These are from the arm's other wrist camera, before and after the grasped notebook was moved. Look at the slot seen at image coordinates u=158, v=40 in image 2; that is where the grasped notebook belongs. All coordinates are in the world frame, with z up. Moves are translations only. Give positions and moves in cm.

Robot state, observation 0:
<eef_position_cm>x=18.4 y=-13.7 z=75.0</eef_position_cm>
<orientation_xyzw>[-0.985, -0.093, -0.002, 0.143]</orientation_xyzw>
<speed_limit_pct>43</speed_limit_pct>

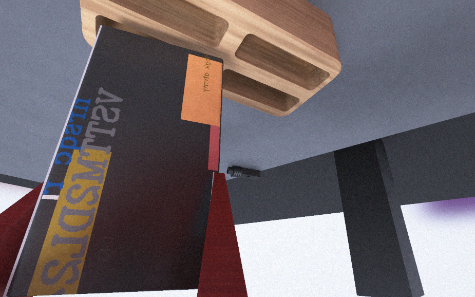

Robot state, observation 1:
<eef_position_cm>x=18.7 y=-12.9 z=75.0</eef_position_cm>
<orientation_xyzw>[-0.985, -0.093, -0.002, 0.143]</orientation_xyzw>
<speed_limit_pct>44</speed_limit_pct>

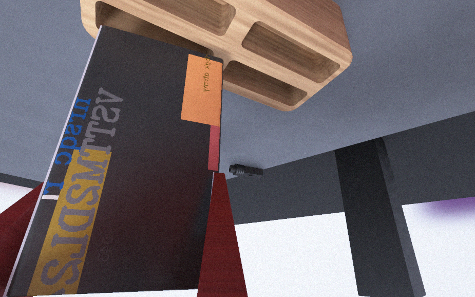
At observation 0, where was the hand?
x=18.4 y=-13.7 z=75.0
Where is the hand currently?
x=18.7 y=-12.9 z=75.0
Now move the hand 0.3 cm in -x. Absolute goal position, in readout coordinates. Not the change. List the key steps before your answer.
Now at x=18.7 y=-12.9 z=75.0
Move by x=-0.3 y=0.0 z=0.0
x: 18.7 - 0.3 = 18.4
y: -12.9 + 0.0 = -12.9
z: 75.0 + 0.0 = 75.0
=> x=18.4 y=-12.9 z=75.0
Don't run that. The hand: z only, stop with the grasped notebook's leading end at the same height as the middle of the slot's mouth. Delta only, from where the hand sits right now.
x=0.0 y=0.0 z=-1.4
